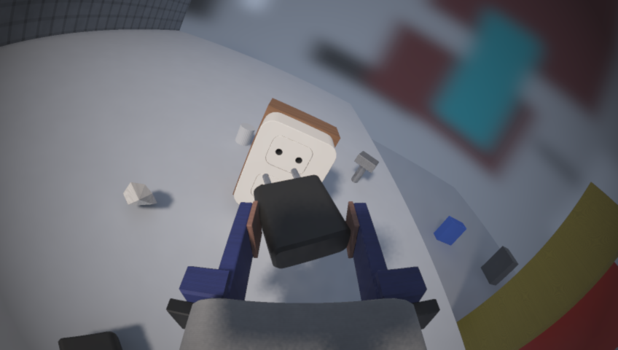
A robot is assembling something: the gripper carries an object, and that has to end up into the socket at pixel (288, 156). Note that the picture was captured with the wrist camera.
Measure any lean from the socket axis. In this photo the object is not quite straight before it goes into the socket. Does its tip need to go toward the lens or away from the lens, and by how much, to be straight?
Away from the lens, 6.3°

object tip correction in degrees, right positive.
20.5

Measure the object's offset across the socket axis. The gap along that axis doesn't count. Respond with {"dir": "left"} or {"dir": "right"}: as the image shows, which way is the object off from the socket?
{"dir": "left"}

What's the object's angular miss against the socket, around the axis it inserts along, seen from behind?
25.3 degrees counterclockwise

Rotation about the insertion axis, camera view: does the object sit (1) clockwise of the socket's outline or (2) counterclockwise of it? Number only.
2

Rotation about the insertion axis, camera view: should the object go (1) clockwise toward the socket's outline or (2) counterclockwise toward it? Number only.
1

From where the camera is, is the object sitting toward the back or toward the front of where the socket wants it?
front

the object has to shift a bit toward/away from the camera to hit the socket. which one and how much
away, 13.3 mm

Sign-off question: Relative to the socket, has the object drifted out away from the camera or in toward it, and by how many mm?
In toward the camera, 13.3 mm
